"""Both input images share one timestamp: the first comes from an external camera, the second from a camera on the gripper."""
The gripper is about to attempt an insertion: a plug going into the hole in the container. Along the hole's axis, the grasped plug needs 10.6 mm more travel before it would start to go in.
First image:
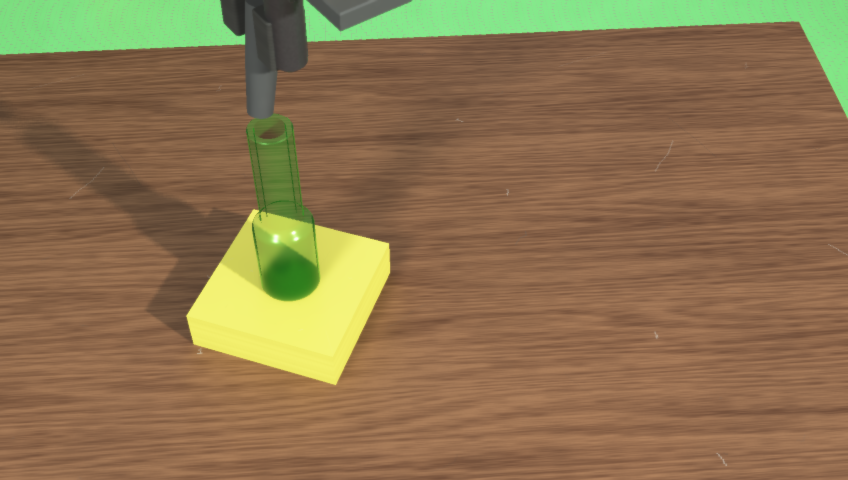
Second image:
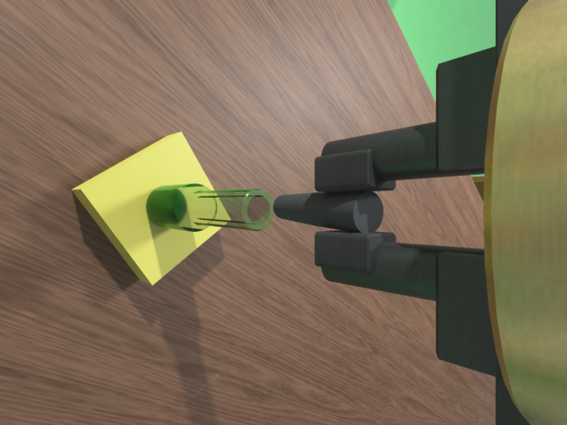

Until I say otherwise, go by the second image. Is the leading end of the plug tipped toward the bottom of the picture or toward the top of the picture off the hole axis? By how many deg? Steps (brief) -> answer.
Leading end at (283, 206)
30 mm back along its center line: (336, 210)
If it were straight, that would be at (347, 208)
The difference has a component of 2.5 px toward the bottom of the picture
At about 3.15 px/mm, that's 2.5 / 3.15 = 0.8 mm
Its back end leans asin(0.8 / 30) = 2° that way, so its leading end points toward the top of the picture
Answer: Up, 2°
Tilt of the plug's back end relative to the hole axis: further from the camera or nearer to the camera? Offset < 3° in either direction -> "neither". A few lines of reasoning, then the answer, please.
If it were straight, the plug would be seen about 43° from end-on
It's seen about 34° from end-on
Its back end leans 43 - 34 = 9° nearer to the camera, so its leading end points further from the camera
Answer: Nearer
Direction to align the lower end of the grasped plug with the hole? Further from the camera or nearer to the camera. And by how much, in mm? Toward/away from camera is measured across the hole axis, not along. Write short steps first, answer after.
The second image: leading end at (283, 206), hole at (258, 209)
The first image: leading end at (260, 111), hole at (269, 128)
Let g be the gap along the axis, d the offset away from the second image's camera, and s the offset downward in the second image
s ≈ -1.5 mm
In the second image it looks 9.3 mm out along the axis: 0.63 g + 0.77 d + 0.01 s = 9.3
In the first image it looks 6.2 mm out along the axis: 0.76 g - 0.27 d + 0.59 s = 6.2
Solving: g = 10.6 mm, d = 3.5 mm
Answer: Nearer, 3.5 mm
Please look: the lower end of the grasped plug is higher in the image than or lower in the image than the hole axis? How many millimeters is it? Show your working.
Leading end at (283, 206), hole at (258, 209)
Gap along the axis ≈ 10.6 mm
Pushed straight in, it lands at (265, 206)
Its miss has a component of 3.7 px toward the top of the picture
Scale that way ≈ 2.48 px/mm
Offset = 3.7 / 2.48 = 1.5 mm
Answer: Higher, 1.5 mm
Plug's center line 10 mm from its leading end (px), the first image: (260, 87)
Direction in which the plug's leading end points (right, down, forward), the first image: [-0.12, 0.76, 0.64]
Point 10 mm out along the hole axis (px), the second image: (275, 210)
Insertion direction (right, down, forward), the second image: [-0.68, -0.03, 0.73]
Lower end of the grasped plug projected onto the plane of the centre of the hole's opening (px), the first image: (263, 134)
